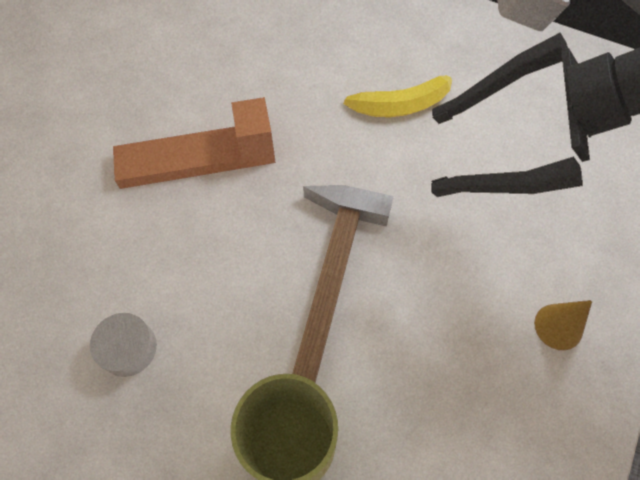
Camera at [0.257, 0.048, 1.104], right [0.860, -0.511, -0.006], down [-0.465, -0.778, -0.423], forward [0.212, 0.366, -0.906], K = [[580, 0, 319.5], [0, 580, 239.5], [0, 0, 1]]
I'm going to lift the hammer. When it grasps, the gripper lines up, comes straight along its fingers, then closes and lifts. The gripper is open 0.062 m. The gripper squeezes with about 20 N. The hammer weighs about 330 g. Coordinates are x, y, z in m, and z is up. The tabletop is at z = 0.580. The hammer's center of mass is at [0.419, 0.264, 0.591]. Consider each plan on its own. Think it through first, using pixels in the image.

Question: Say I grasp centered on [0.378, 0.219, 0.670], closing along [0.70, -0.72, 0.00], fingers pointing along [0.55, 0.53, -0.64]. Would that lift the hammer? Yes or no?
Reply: Open fingertips: [306, 223] and [379, 241]
Their height above the table: 0.090 m
Way in: clear.
Between the pads: nothing. They close 0.090 m to the side of it.
Answer: No

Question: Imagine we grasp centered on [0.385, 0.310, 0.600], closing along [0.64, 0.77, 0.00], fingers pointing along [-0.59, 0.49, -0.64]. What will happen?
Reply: Open fingertips: [293, 217] and [303, 163]
Their height above the table: 0.020 m
Way in: clear.
The fingers overlap it by 0.010 m from their tips.
Width at the pads: 0.004 m
Once gripped, the pads press on it about 25° from head-on.
Weight: about 330 g
Center of mass: [351, 213]
That's more twist than the pads can resist.
Answer: It swings in the fingers, since they grip too far from its center of mass.

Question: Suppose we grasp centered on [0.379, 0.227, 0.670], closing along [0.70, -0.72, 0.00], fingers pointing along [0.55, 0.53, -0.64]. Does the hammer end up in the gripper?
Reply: Open fingertips: [303, 216] and [375, 233]
Their height above the table: 0.090 m
Way in: clear.
Between the pads: nothing. They close 0.090 m to the side of it.
Answer: No
